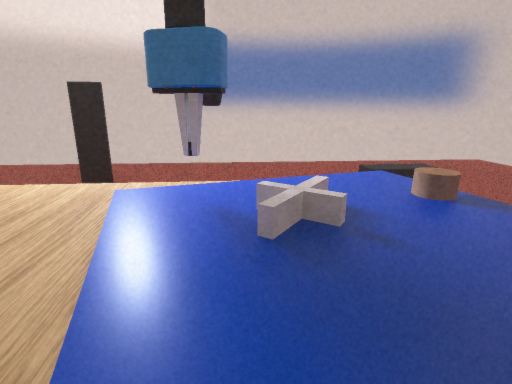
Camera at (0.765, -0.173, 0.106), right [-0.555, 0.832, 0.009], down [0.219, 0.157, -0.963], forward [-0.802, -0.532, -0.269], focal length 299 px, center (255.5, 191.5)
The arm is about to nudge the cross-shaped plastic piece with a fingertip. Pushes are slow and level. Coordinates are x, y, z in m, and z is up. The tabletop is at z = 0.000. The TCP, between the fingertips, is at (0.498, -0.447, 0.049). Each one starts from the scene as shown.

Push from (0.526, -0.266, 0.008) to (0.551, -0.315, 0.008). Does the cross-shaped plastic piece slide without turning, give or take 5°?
No

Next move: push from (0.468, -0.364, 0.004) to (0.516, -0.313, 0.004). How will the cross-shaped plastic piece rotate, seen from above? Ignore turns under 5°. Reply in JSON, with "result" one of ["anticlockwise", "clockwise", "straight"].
{"result": "anticlockwise"}
